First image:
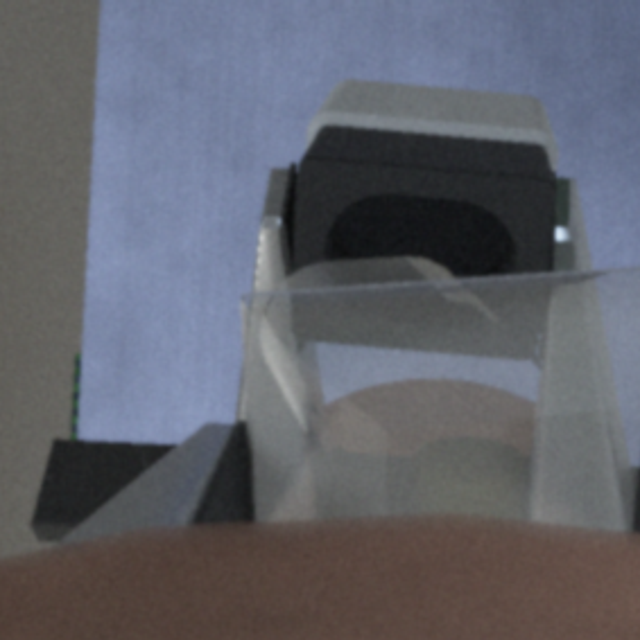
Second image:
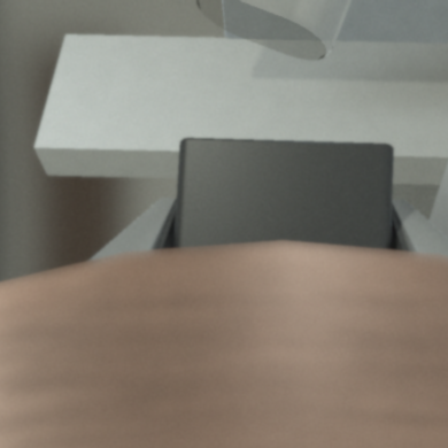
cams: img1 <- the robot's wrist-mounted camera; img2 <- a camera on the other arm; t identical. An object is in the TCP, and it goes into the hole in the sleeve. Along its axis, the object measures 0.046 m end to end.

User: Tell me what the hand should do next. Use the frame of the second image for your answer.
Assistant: Tilt the object's tail end 18.5° to the left, pivoting on its leading end. Twist it 3.8° clockwise, as seen from its tail end. Move the object 5 mm to the right and 2 mm further from the camera. Then push it straight in.
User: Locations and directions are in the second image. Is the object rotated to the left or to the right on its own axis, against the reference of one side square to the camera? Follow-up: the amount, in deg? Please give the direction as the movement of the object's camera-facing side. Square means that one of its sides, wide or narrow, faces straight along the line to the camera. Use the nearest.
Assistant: Left, 10.3°
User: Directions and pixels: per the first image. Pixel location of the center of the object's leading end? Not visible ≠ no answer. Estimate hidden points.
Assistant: [363, 324]
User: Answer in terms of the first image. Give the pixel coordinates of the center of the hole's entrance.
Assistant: [420, 262]
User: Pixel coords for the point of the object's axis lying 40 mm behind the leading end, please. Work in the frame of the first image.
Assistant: [487, 480]
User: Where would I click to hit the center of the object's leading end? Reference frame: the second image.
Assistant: [261, 28]
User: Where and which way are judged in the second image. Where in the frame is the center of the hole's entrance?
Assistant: [289, 158]
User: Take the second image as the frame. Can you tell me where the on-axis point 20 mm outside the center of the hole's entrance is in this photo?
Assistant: [295, 32]
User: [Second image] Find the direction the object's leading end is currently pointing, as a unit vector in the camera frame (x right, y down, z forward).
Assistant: [-0.36, 0.93, -0.04]
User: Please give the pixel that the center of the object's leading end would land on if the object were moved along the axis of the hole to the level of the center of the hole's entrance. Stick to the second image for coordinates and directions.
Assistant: [255, 154]
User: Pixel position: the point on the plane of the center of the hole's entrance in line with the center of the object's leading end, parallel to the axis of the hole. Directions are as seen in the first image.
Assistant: [375, 275]
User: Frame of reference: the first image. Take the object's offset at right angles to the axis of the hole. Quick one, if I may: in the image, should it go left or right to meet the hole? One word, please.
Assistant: right
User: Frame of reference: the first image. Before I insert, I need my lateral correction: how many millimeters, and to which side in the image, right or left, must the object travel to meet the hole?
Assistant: 5 mm, right
